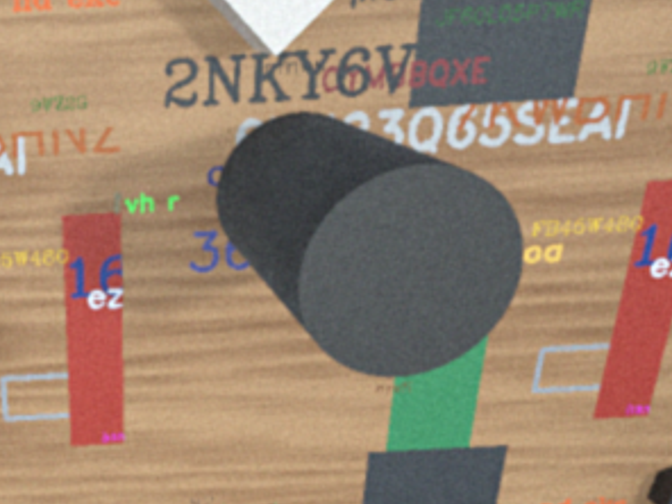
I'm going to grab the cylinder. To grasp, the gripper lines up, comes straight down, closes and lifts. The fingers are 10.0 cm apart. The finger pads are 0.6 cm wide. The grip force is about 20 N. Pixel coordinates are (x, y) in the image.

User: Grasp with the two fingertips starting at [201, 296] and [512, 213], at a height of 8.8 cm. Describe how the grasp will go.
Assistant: It's held firmly, and lifts cleanly.
